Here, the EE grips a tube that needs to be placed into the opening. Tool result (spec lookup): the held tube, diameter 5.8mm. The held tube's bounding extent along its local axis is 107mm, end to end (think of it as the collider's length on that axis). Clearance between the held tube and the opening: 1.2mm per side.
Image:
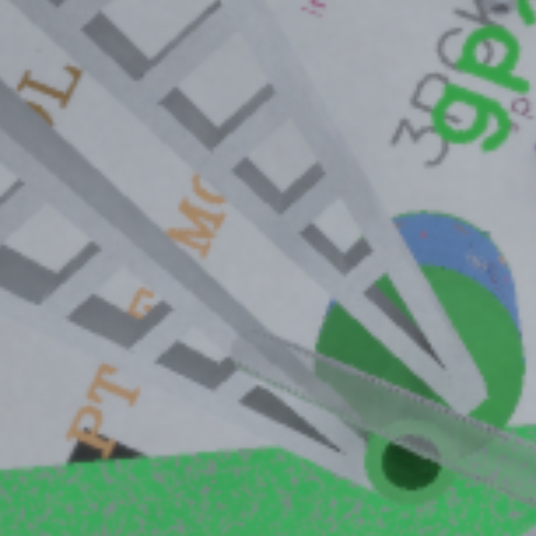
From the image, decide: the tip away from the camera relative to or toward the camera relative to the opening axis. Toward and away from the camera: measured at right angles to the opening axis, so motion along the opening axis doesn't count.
Toward

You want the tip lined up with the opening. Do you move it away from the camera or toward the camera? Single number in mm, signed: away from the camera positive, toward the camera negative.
14.3
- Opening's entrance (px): (411, 462)
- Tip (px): (252, 350)
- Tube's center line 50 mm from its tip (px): (485, 454)
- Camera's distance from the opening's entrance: 20.7 cm
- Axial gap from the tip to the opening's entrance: 12.8 mm
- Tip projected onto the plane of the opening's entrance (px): (265, 324)
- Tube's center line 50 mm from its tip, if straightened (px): (178, 498)
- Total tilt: 34°
